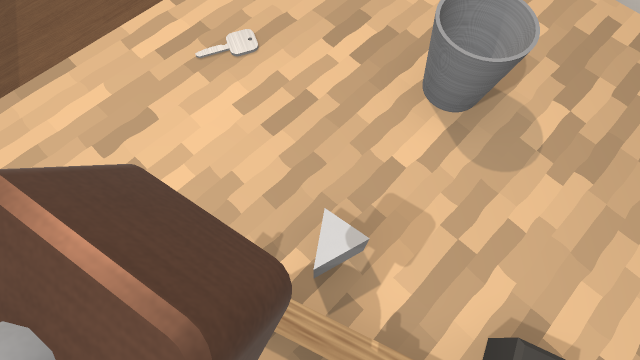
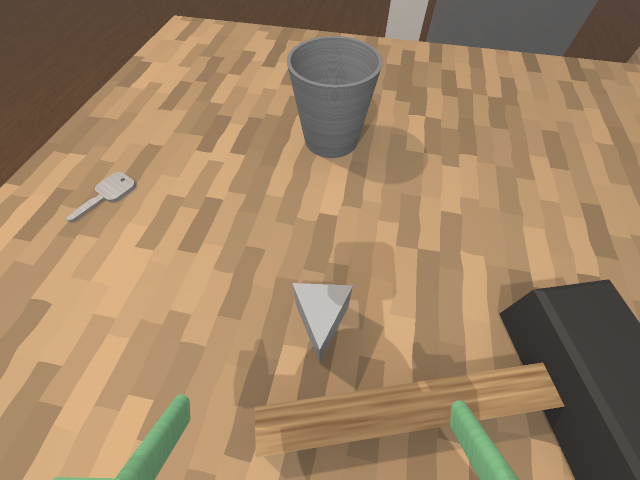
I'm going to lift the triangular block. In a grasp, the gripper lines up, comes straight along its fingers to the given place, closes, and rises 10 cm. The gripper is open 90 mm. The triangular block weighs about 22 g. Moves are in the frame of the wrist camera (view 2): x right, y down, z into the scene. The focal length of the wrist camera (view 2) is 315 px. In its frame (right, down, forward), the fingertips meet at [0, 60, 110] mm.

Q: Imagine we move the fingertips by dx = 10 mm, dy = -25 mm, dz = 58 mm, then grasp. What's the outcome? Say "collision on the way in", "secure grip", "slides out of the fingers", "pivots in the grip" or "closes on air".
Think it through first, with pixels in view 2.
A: Open fingertips: [253, 303] and [422, 306]
Their height above the table: 47 mm
Way in: clear.
Between the pads: nothing. They close 10 mm short of it.
Answer: closes on air

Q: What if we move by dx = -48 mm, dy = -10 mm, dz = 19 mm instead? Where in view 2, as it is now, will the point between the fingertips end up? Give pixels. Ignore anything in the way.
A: [203, 361]

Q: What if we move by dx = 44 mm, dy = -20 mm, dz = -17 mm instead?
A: [469, 374]
